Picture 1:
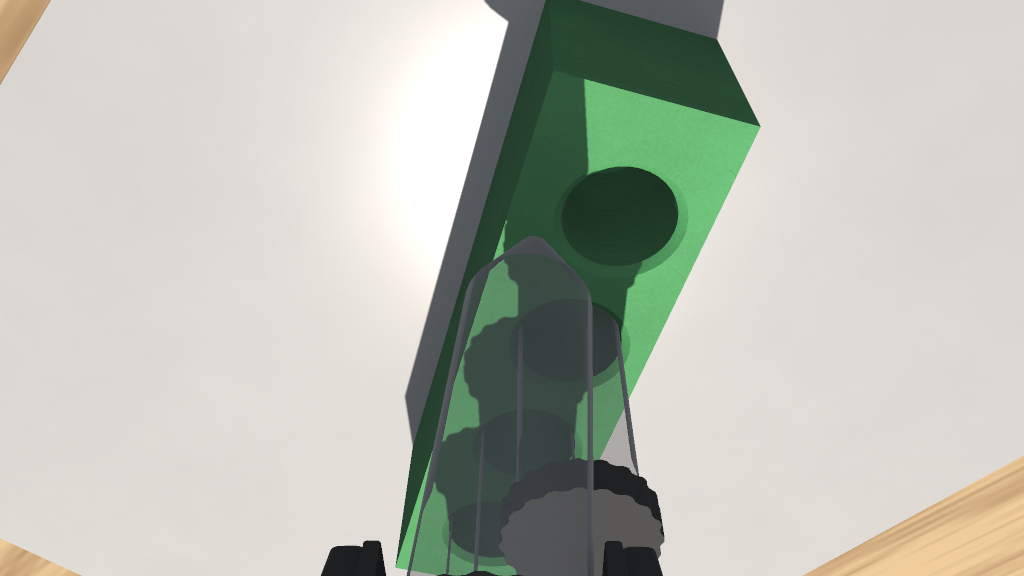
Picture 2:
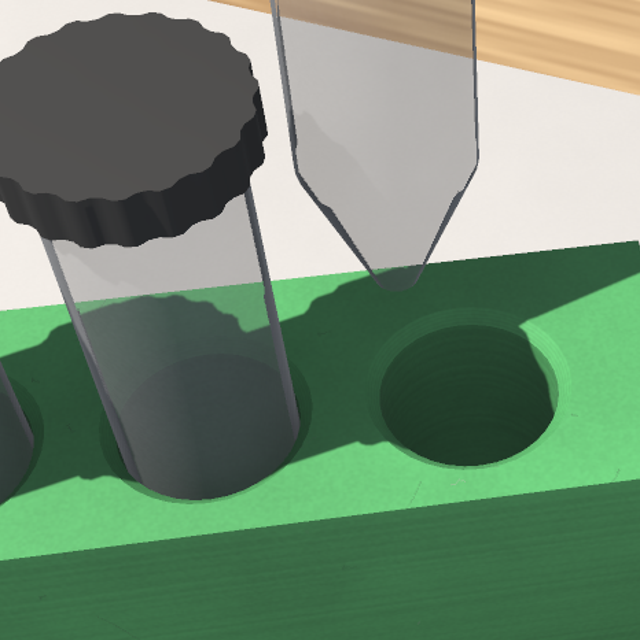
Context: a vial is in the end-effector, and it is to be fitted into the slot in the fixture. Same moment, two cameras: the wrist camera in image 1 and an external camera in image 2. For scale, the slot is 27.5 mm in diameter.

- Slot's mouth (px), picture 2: (468, 384)

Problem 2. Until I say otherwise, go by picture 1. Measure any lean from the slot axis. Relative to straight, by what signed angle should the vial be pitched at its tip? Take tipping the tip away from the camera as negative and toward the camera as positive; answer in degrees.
+2.5°

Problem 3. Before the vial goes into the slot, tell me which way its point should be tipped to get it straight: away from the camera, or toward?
Toward
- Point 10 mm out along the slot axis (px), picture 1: (624, 246)

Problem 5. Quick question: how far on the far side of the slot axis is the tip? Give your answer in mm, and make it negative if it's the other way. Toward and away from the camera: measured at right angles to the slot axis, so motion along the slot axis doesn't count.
1.1

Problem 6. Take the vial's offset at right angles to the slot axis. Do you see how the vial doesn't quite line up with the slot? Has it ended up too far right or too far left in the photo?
It's ended up too far left.

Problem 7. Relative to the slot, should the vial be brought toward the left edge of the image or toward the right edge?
It should be brought toward the right edge.
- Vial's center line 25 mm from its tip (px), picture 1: (527, 310)
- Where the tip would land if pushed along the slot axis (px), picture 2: (399, 301)
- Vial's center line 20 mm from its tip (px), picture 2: (388, 177)
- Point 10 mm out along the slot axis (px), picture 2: (466, 343)
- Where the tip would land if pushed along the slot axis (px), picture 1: (533, 234)
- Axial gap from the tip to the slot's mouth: 5.8 mm
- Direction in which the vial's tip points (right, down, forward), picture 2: [-0.02, 0.68, 0.74]

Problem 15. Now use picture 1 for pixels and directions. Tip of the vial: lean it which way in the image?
Left

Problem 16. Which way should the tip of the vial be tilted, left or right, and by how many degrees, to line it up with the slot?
Left, 3.1 degrees
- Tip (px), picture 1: (533, 248)
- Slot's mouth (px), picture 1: (620, 222)
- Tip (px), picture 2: (396, 276)

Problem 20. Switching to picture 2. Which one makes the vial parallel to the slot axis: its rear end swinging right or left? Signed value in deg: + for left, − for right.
1.0
